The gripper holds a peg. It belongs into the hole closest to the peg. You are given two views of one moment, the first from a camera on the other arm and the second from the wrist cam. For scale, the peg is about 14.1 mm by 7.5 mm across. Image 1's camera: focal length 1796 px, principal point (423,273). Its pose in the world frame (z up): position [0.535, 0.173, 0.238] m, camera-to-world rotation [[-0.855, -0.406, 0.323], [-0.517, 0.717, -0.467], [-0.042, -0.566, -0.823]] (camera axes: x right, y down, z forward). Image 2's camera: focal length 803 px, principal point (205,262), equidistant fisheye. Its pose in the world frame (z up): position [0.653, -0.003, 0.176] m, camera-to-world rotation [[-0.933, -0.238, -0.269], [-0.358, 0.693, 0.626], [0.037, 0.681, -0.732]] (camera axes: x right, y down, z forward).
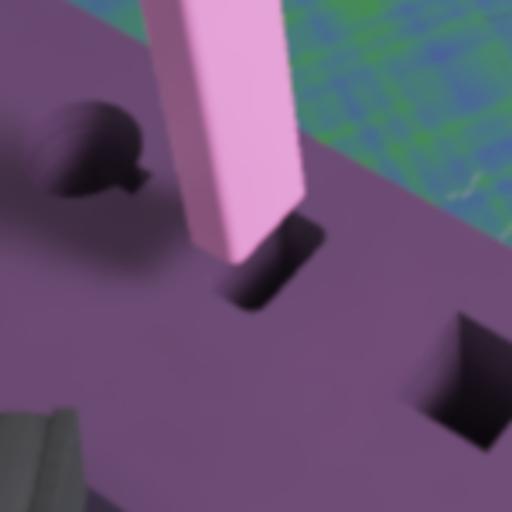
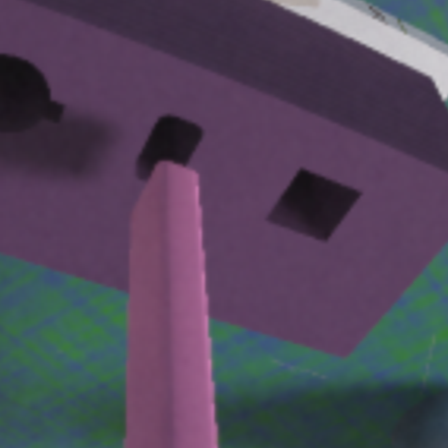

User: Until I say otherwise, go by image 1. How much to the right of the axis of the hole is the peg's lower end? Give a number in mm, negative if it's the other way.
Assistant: -1.2
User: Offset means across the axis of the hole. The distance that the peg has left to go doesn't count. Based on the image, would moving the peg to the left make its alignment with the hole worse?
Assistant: Yes
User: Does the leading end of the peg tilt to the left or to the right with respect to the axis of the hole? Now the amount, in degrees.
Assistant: Left, 1°
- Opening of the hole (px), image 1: (267,258)
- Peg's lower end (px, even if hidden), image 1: (248,218)
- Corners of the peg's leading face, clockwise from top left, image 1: (261,175), (298,195), (235,263), (198,241)
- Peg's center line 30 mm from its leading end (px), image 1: (219,47)
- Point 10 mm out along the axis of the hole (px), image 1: (257,210)
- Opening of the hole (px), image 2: (167,152)
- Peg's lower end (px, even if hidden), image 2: (163,193)
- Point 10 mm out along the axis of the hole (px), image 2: (167,185)
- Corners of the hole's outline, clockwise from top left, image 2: (162,110), (207,128), (172,190), (128,175)
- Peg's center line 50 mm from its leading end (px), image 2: (168,424)
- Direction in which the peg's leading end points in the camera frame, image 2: [-0.05, -0.66, 0.75]
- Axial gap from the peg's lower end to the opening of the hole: 10.4 mm
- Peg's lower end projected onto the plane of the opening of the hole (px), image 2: (163,158)
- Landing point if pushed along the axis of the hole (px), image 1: (258,267)
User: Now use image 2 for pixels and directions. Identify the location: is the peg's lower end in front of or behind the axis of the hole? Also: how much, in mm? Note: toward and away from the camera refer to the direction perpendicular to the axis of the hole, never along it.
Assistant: Behind, 1.5 mm
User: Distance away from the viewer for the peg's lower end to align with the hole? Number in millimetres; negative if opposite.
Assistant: -1.5
